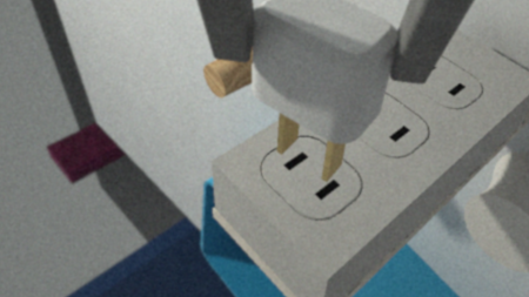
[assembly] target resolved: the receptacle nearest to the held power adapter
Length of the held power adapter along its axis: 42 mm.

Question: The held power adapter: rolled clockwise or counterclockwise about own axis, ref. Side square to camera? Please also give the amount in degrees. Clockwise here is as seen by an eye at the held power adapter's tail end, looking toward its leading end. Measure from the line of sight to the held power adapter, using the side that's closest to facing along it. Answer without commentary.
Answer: Clockwise, 30°

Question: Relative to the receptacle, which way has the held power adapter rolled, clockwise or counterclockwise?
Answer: Counterclockwise

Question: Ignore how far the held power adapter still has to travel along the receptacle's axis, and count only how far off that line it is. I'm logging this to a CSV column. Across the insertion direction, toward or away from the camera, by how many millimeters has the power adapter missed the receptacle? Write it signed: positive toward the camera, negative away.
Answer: 11

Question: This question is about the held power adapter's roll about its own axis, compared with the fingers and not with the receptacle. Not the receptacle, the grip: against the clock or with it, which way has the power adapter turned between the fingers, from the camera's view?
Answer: with

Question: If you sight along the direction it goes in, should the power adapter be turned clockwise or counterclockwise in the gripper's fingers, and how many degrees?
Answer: Counterclockwise, 30 degrees
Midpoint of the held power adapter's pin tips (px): (309, 159)
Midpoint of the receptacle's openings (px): (311, 175)
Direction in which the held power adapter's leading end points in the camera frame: [-0.12, 0.74, 0.67]
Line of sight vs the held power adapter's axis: 39°
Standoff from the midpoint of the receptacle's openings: 20 mm
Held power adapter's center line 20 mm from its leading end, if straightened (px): (316, 99)
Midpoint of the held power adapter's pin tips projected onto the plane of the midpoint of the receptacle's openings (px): (303, 207)
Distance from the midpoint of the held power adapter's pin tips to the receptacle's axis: 11 mm
